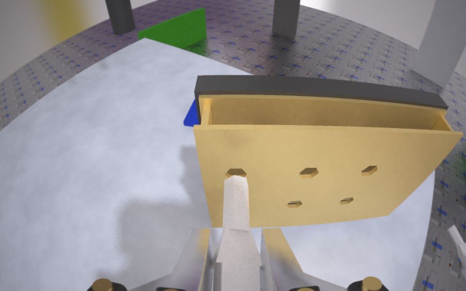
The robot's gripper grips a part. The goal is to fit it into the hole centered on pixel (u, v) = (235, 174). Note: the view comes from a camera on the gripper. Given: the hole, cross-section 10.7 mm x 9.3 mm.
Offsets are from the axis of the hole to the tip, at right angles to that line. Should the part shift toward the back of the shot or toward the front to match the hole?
Toward the back
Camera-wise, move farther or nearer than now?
Farther
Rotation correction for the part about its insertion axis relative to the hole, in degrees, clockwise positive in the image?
-19
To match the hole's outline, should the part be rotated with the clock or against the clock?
against
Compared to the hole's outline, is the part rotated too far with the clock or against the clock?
with
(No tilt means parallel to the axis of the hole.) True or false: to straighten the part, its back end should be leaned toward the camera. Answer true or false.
false
